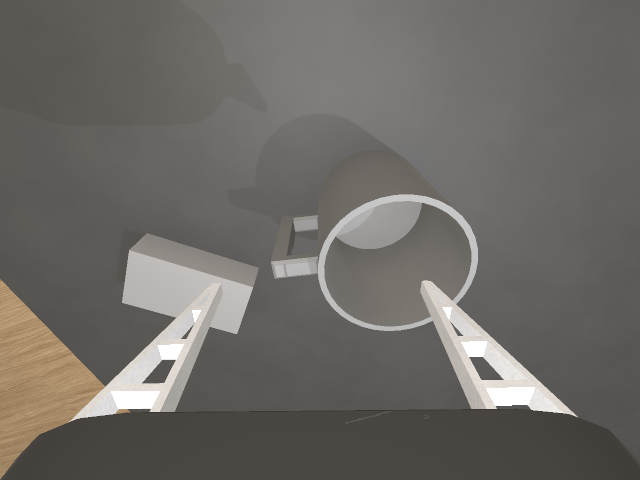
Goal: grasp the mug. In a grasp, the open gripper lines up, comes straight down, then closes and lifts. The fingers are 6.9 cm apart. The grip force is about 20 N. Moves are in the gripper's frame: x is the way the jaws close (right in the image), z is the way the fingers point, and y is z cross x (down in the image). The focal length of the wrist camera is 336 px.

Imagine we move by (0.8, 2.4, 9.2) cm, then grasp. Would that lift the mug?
Yes.
